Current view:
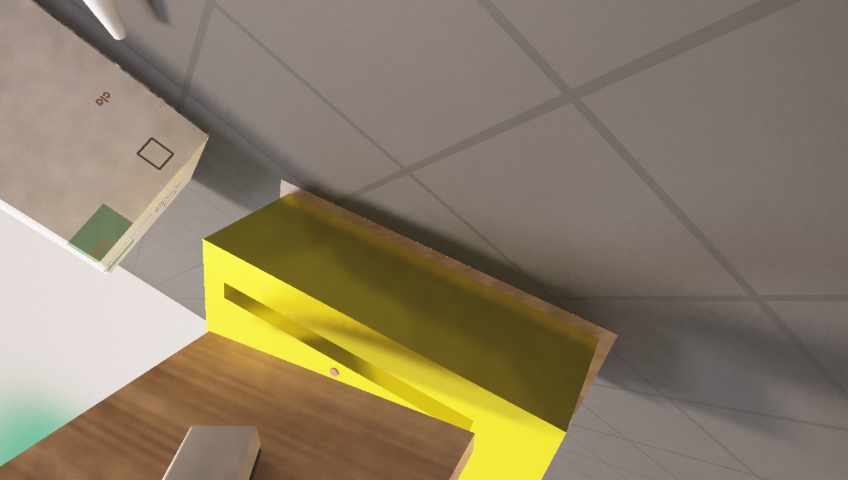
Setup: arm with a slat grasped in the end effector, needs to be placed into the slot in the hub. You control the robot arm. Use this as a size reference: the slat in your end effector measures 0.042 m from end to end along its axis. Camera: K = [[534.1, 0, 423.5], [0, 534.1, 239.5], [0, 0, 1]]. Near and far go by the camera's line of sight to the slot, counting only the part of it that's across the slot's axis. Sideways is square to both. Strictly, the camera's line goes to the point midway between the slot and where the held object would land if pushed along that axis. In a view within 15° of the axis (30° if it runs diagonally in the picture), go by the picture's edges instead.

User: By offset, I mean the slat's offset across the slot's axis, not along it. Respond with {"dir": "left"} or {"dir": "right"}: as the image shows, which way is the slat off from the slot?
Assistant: {"dir": "right"}

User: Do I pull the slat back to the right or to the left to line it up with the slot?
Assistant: left

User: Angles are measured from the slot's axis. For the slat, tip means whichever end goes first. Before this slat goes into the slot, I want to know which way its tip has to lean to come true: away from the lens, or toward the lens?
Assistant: Toward the lens

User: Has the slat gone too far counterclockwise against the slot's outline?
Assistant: Yes

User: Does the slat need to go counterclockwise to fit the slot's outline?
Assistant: No
